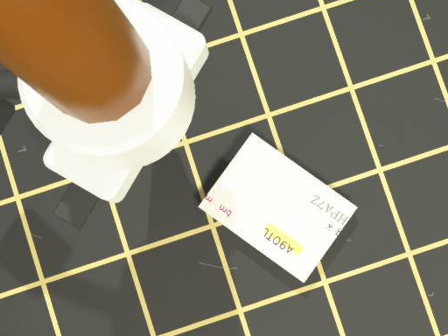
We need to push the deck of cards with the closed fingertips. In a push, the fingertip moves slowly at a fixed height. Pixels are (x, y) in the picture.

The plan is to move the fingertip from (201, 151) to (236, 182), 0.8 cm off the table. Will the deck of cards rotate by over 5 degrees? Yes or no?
No
